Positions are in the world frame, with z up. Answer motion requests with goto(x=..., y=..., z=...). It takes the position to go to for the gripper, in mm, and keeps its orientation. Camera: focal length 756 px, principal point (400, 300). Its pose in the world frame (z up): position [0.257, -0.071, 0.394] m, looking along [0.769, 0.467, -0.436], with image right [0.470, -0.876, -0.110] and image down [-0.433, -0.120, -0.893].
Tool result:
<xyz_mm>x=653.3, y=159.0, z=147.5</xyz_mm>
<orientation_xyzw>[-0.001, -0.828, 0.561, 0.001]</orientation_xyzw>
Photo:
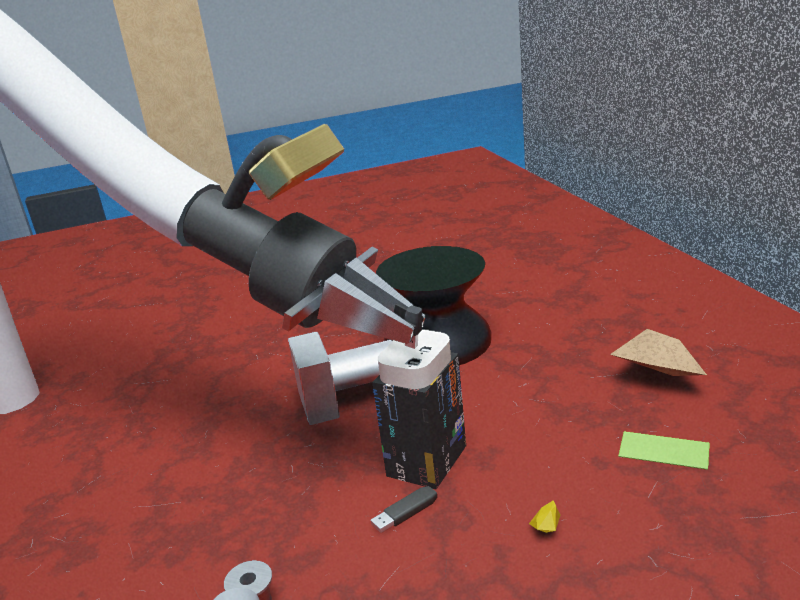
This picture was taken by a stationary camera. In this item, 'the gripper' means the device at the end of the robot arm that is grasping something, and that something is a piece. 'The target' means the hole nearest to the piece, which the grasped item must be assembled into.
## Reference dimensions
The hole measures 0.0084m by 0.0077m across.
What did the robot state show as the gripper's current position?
x=653.3, y=159.0, z=147.5
